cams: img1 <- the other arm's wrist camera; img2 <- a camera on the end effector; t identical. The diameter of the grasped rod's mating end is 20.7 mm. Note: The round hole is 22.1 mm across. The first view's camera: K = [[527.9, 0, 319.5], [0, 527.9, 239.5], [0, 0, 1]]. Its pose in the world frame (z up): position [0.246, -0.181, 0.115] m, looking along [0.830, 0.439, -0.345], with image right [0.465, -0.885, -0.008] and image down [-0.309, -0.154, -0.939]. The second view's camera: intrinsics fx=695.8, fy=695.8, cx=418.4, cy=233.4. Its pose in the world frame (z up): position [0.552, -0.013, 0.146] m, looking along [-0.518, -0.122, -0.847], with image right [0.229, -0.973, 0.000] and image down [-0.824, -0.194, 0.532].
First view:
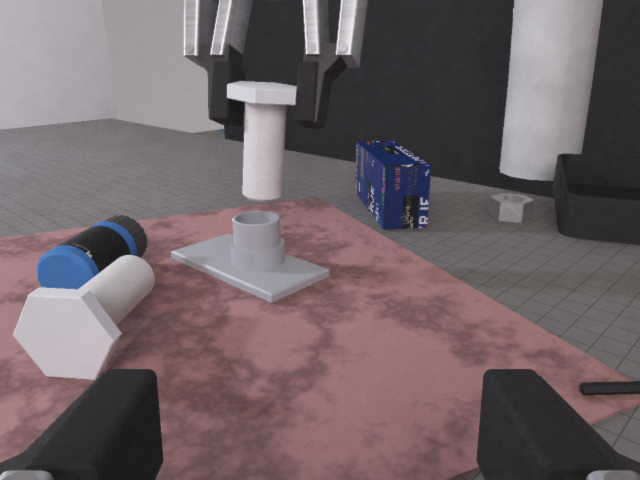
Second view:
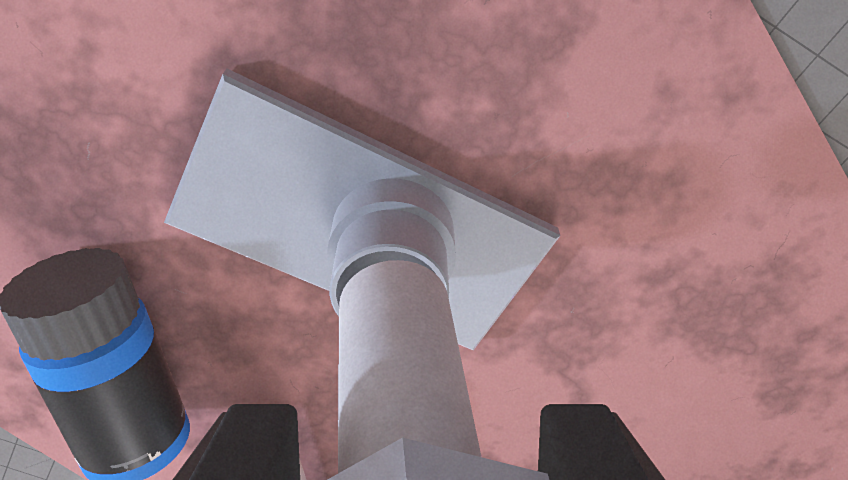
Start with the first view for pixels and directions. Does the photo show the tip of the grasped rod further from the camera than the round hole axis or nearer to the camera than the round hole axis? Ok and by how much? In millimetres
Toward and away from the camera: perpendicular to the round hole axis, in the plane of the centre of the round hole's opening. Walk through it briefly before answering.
The first view: leading end at (262, 197), round hole at (256, 217)
The second view: leading end at (393, 299), round hole at (389, 295)
Let g be the gap along the axis, d the offset away from the first view's camera, and s the offset to the right in the first view
s ≈ 3.5 mm
In the first view it looks 10.6 mm out along the axis: 0.95 g + 0.3 d = 10.6
In the second view it looks 0.7 mm out along the axis: 0.61 g - 0.72 d - 0.34 s = 0.7
Solving: g = 9.5 mm, d = 5.4 mm
Answer: Further, 5.4 mm
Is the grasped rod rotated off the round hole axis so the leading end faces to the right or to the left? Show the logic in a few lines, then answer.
Leading end at (262, 197)
50 mm back along its center line: (266, 101)
If it were straight, that would be at (257, 100)
The difference has a component of 8.5 px to the right
At about 2.02 px/mm, that's 8.5 / 2.02 = 4.2 mm
Its rear end leans asin(4.2 / 50) = 5° that way, so its leading end points to the left
Answer: Left
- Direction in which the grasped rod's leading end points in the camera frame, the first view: [-0.08, 0.93, 0.37]
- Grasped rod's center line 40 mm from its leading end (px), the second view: (410, 469)
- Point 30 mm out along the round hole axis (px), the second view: (383, 401)
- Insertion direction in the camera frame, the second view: [0.00, -0.53, 0.85]
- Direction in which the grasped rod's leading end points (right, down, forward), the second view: [-0.09, -0.53, 0.84]
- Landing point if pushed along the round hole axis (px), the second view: (395, 270)
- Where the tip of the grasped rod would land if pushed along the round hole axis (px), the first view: (262, 214)
